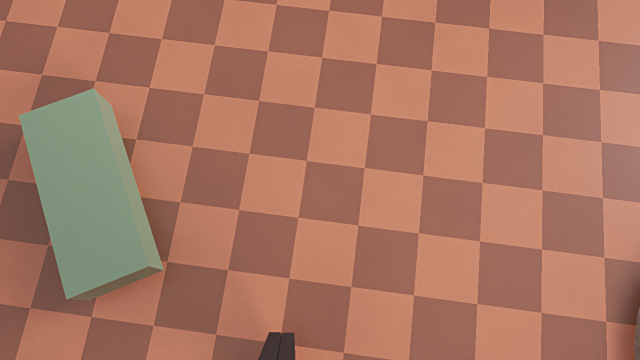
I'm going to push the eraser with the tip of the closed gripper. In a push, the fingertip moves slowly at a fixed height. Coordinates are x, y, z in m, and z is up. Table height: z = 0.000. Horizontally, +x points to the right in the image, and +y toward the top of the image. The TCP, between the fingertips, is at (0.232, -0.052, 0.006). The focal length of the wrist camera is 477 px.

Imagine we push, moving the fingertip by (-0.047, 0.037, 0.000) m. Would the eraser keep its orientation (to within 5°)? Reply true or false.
false

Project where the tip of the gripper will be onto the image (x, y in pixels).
(112, 210)
